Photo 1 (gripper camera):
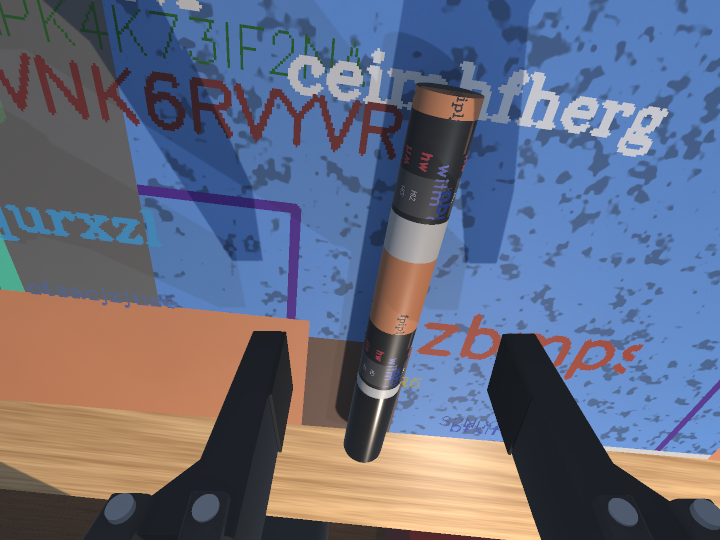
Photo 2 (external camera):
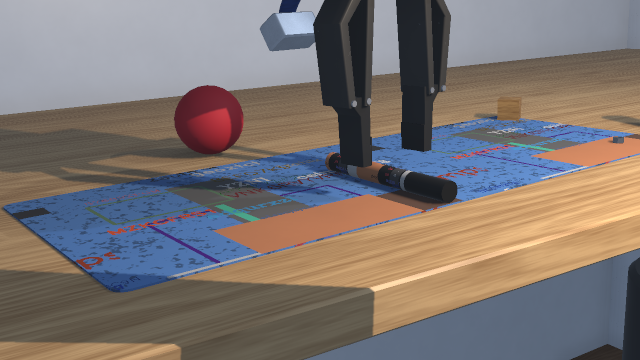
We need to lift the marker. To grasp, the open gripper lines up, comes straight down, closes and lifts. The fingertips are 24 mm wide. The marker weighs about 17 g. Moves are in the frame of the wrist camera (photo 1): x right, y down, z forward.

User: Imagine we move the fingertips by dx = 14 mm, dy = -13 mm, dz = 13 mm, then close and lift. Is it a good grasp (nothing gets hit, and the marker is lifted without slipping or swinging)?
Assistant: Yes.
